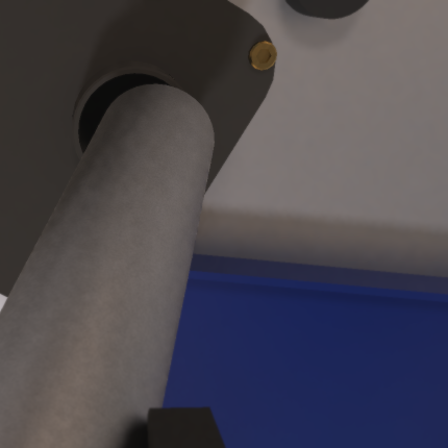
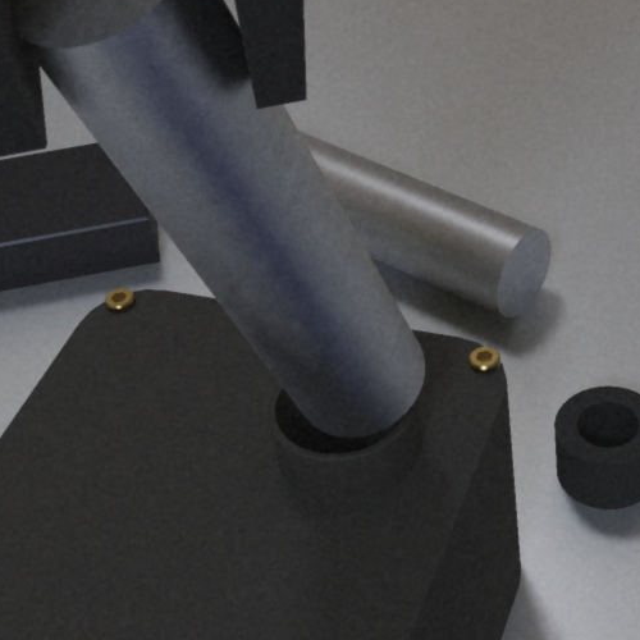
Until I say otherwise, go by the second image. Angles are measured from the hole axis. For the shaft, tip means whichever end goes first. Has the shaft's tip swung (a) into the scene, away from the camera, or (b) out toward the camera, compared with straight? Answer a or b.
a

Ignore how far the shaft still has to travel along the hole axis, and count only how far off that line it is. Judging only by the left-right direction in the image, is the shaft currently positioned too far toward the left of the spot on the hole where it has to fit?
No

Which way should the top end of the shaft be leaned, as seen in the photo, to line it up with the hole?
Right

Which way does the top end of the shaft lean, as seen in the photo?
Left

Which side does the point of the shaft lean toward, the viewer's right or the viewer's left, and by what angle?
The viewer's right, 13°
